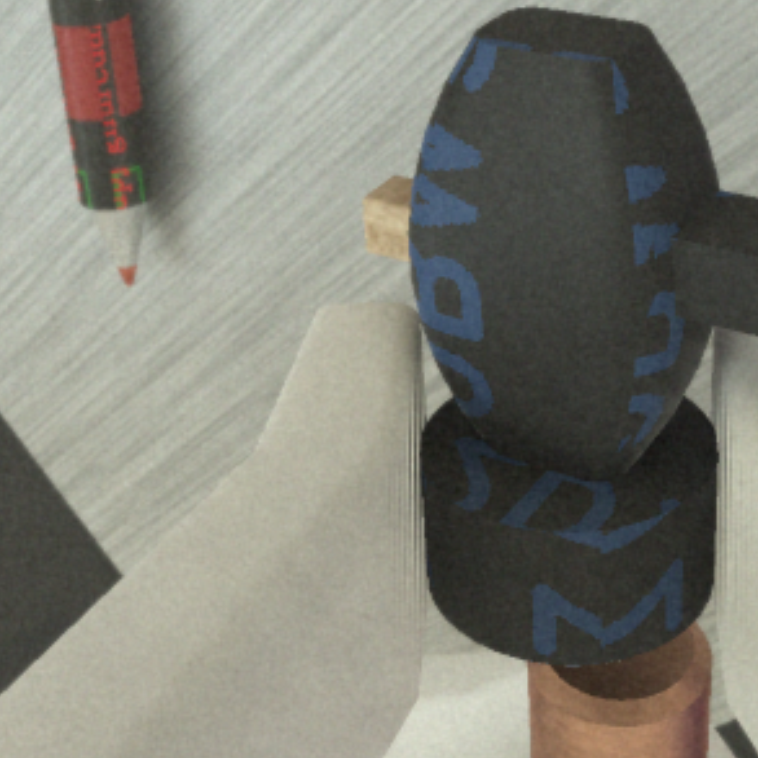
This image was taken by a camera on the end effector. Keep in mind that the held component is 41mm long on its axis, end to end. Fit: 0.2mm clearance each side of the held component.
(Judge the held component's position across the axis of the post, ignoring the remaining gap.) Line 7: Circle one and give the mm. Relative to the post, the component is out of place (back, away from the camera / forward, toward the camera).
Forward, toward the camera, 1 mm

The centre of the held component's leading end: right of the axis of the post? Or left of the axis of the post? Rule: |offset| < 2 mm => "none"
left

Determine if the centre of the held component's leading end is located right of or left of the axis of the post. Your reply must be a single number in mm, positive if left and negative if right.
4

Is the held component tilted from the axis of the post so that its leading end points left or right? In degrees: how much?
0°

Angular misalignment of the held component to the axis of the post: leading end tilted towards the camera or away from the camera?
towards

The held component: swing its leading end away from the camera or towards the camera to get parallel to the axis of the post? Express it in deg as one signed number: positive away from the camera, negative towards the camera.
6
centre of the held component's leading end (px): (569, 573)
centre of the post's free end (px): (618, 643)
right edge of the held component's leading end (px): (713, 575)
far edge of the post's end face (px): (617, 590)
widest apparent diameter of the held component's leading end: 286 px
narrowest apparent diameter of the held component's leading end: 177 px
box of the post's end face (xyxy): [544, 590, 694, 700]
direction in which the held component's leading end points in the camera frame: [0.07, 0.86, 0.50]
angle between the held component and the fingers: 90°
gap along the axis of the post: 8 mm
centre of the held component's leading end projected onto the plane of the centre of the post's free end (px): (570, 650)
